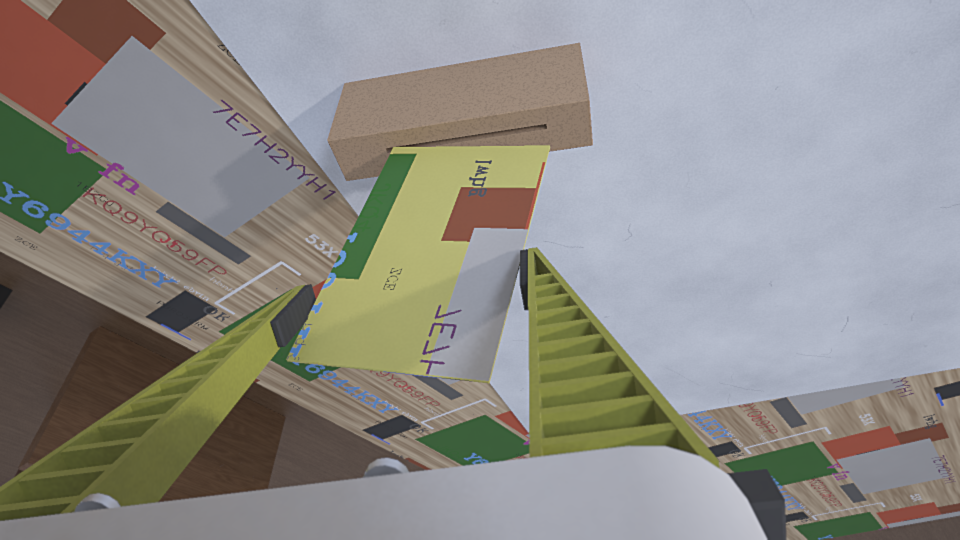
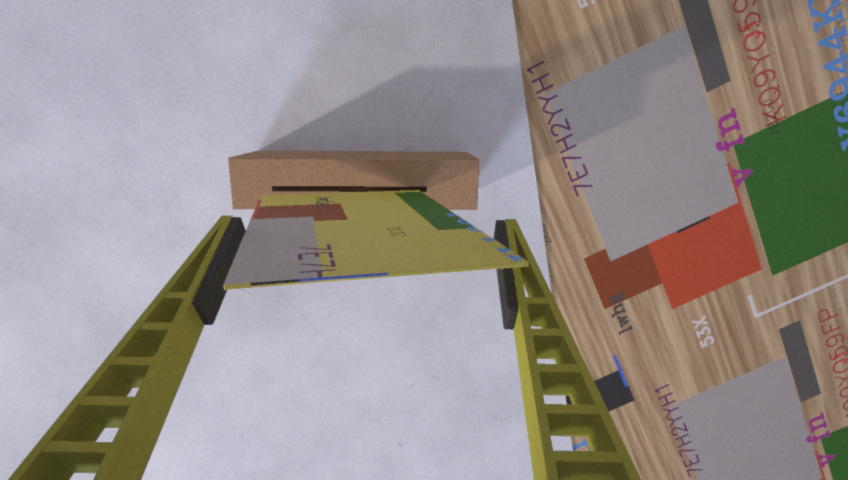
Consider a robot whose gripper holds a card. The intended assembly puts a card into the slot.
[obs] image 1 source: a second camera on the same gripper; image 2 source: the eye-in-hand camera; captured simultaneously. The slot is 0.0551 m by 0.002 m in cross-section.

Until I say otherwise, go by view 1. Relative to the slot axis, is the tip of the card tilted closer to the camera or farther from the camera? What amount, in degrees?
Closer, 3 deg

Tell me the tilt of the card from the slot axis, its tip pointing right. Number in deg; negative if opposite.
12

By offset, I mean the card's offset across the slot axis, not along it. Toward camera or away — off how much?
1.2 mm toward the camera.

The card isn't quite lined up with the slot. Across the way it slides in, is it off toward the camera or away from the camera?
toward
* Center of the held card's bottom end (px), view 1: (468, 147)
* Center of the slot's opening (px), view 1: (464, 138)
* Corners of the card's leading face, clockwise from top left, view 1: (397, 146), (545, 145), (546, 147), (398, 148)
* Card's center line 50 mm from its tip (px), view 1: (425, 260)
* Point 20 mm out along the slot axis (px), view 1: (462, 177)
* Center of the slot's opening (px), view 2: (349, 188)
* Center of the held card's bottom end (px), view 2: (342, 193)
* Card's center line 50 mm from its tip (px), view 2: (361, 227)
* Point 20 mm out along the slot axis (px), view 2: (342, 198)
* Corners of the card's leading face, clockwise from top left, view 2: (264, 194), (414, 190), (414, 192), (265, 197)
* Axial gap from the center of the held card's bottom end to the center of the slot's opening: 5.9 mm
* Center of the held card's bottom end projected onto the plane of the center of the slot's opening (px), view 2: (344, 191)
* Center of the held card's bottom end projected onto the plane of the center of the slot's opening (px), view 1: (469, 136)

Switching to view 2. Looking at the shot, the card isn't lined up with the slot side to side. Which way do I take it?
Right

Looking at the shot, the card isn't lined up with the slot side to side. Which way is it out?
Left
